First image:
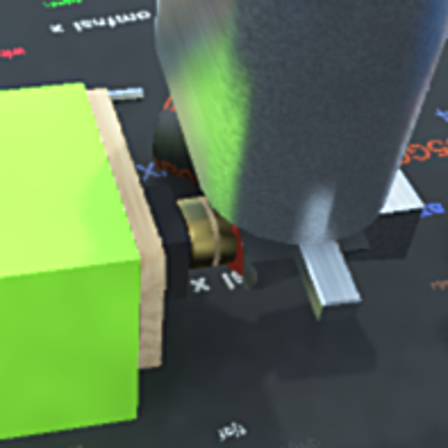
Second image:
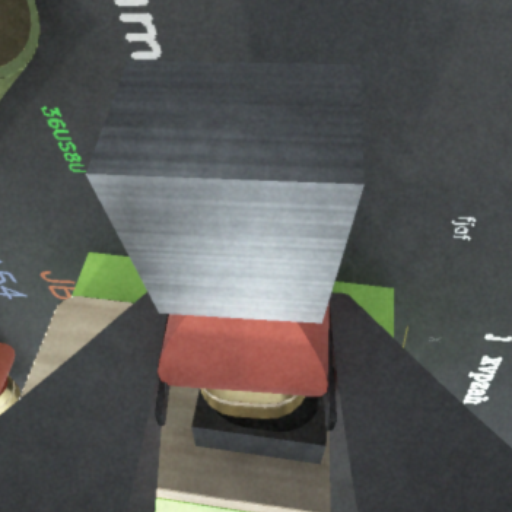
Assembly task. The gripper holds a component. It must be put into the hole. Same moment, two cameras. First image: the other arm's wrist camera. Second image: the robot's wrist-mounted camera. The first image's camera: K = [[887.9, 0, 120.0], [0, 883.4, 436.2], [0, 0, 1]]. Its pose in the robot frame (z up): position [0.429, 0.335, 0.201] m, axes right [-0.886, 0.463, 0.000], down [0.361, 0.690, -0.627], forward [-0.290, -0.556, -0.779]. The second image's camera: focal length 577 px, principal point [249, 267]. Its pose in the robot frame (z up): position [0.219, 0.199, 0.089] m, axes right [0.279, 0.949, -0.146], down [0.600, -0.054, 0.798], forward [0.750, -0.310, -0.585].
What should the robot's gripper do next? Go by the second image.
Swing the component's back end 2° right, pivoting on its tip. Twist it 3° clockwise, as seen from its back end. Shift the component 2.2 mm right. Then guide it straight in.
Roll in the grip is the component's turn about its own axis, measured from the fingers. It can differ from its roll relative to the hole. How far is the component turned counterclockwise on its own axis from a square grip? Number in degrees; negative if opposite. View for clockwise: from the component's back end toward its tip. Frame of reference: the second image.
-4
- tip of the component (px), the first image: [181, 235]
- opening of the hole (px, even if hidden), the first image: [177, 241]
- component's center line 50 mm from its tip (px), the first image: [346, 210]
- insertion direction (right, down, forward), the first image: [-0.98, 0.15, -0.12]
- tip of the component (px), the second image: [253, 381]
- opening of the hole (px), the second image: [264, 387]
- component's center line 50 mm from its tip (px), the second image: [240, 211]
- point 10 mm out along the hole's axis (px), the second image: [266, 364]
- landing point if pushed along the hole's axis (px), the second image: [253, 385]
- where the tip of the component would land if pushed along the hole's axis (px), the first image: [175, 236]
